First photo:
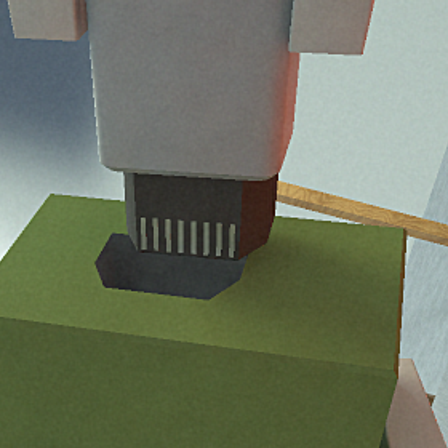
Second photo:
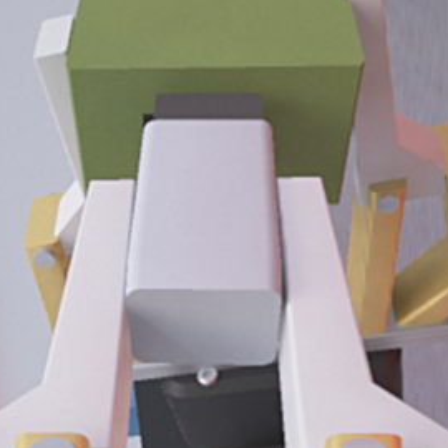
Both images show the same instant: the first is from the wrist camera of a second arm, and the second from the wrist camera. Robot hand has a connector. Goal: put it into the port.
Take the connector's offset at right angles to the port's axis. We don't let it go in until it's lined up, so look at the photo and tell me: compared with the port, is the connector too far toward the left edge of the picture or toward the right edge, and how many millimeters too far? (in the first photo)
Toward the right edge, 3 mm
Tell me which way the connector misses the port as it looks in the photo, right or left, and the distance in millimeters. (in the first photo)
Right, 3 millimeters
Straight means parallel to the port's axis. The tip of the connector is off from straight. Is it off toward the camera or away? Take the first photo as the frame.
toward
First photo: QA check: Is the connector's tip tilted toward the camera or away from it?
The tip is tilted 2° toward the camera.
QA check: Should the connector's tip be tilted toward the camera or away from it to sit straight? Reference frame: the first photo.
The tip should be tilted 2° away from the camera.
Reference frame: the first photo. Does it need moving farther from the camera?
No.
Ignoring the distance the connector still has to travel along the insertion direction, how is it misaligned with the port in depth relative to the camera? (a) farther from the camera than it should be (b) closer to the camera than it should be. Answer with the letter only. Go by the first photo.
a
